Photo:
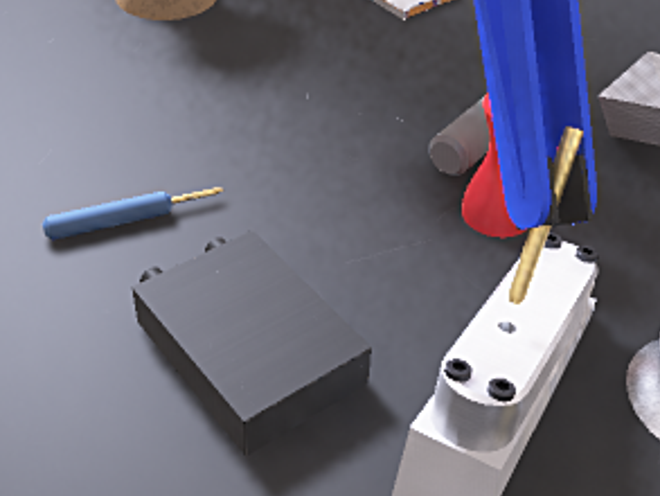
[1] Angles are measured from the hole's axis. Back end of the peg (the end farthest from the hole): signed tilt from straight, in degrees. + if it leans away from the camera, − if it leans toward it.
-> 21°
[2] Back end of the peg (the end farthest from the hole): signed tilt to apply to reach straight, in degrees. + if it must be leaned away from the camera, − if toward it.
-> -21°
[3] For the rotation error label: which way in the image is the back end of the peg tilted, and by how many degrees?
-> Right, 3°
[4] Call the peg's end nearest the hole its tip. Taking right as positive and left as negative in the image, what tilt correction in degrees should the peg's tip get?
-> 3°
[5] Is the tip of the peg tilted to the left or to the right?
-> The tip is tilted to the left.
